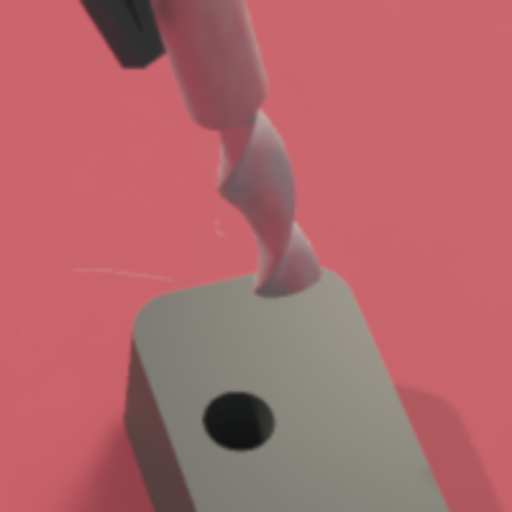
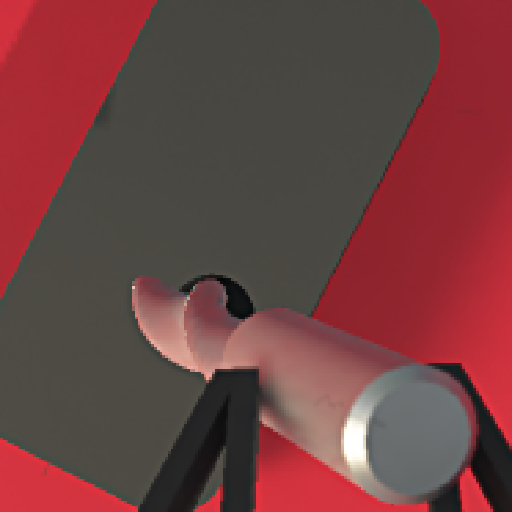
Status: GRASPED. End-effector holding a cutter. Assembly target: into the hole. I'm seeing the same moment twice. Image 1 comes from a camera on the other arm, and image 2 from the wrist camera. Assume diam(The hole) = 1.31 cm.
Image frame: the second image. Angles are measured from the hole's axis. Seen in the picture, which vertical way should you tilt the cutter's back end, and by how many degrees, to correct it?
Up, 7°
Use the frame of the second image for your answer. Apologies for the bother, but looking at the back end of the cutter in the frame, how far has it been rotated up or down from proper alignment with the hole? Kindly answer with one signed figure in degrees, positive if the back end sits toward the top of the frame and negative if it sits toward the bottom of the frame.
-7°
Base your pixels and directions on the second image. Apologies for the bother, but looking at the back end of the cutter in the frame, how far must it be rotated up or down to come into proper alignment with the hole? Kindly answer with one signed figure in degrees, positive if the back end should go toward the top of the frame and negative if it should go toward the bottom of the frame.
+7°
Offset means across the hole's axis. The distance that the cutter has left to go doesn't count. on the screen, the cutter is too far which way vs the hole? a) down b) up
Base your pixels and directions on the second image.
b
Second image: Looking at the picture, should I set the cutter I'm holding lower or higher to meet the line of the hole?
lower
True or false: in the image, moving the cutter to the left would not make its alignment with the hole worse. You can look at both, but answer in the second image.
False
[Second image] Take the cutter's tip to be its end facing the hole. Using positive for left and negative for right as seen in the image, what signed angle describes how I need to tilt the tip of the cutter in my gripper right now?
-19°
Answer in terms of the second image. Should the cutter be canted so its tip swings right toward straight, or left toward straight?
Right
